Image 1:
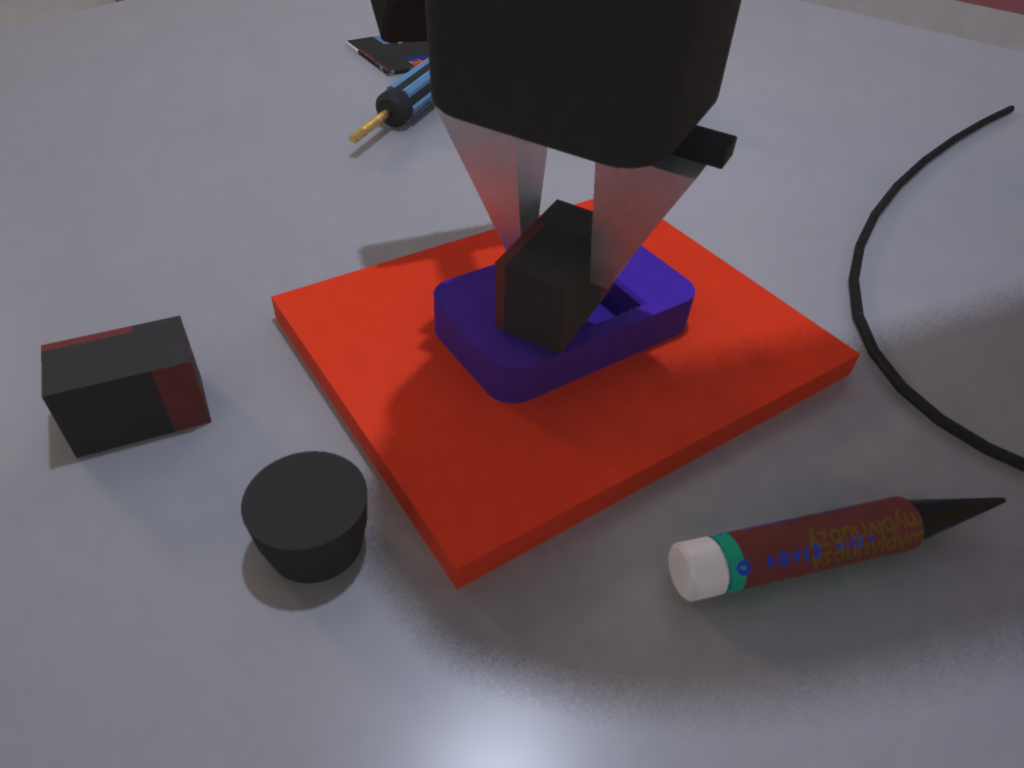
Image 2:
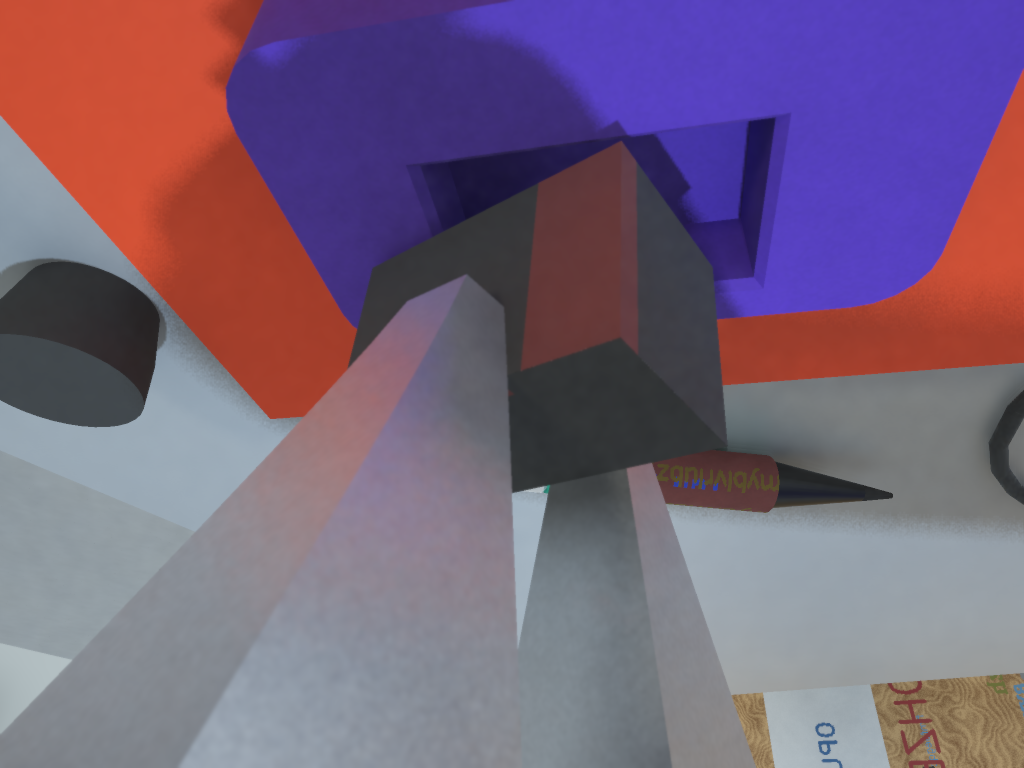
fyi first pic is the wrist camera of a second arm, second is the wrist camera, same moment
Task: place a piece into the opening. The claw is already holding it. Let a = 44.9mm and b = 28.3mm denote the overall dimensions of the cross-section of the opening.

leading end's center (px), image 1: (556, 306)
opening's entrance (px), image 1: (571, 300)
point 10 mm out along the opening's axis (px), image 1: (574, 278)
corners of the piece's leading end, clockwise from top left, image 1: (552, 263), (613, 285), (560, 354), (494, 327)
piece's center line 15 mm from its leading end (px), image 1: (558, 272)
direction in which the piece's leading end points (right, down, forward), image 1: [-0.02, 0.68, 0.74]
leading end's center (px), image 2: (537, 267)
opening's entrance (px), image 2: (599, 232)
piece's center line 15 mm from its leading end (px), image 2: (529, 352)
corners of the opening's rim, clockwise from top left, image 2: (418, 172), (777, 124), (755, 283), (469, 311)
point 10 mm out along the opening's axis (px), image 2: (602, 284)
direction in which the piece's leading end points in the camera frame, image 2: [0.09, -0.85, 0.52]
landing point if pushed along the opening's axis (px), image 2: (537, 253)
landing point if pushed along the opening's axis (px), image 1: (555, 312)

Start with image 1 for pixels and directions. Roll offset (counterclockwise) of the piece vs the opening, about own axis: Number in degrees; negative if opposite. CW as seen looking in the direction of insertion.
26

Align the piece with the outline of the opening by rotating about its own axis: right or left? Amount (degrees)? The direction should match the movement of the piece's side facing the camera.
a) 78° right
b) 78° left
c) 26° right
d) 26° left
d

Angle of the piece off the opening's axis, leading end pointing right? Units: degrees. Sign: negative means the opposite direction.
1

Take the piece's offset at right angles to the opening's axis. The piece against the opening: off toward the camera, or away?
toward the camera

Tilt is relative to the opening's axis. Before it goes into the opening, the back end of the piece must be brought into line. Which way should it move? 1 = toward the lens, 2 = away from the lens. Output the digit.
2

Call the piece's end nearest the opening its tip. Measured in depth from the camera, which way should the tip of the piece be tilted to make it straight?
Toward the camera

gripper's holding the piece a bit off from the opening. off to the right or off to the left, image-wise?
to the left

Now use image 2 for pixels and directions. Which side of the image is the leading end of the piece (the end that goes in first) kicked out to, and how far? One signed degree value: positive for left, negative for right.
-3°

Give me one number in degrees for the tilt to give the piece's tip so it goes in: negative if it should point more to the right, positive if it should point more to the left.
+3°

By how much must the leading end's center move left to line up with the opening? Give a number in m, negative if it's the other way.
-0.0090
